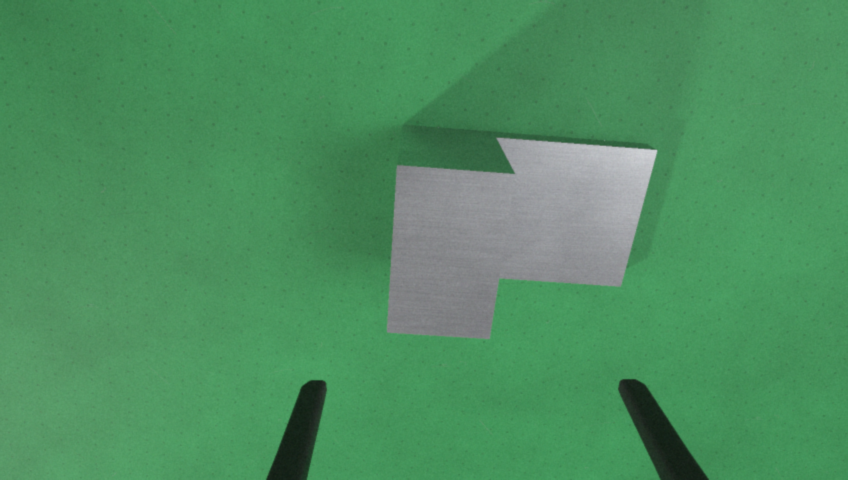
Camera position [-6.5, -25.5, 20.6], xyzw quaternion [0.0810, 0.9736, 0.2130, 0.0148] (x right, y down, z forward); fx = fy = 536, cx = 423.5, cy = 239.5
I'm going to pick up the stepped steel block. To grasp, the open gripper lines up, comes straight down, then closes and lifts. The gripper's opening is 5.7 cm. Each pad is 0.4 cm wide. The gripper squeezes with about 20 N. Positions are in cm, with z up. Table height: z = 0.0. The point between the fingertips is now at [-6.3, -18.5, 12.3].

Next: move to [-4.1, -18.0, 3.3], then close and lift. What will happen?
A finger hits the stepped steel block on the way in.

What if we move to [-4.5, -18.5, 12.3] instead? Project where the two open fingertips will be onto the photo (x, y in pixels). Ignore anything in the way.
[234, 399] and [523, 398]

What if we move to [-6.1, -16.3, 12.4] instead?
[340, 474] and [611, 473]
